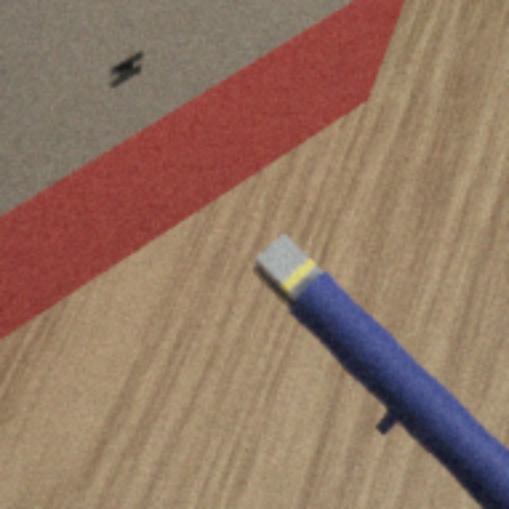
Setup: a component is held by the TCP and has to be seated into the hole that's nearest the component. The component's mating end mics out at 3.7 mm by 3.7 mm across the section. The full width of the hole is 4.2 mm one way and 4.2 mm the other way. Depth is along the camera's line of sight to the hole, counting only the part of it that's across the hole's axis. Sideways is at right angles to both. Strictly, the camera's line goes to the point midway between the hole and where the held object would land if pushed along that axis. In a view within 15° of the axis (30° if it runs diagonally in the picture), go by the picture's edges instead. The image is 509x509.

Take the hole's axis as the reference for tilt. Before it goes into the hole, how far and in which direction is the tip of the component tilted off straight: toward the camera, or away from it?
4° toward the camera
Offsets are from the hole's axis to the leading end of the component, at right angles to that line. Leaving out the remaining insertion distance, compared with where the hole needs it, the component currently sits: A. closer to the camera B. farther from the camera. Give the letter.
A
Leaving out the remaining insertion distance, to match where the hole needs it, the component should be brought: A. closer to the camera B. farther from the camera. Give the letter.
B
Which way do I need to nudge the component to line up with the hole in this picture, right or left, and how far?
Right, 1.1 mm
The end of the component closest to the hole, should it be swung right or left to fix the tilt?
It should be swung right.
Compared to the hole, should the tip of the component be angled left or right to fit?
Right.
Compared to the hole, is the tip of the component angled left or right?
Left.
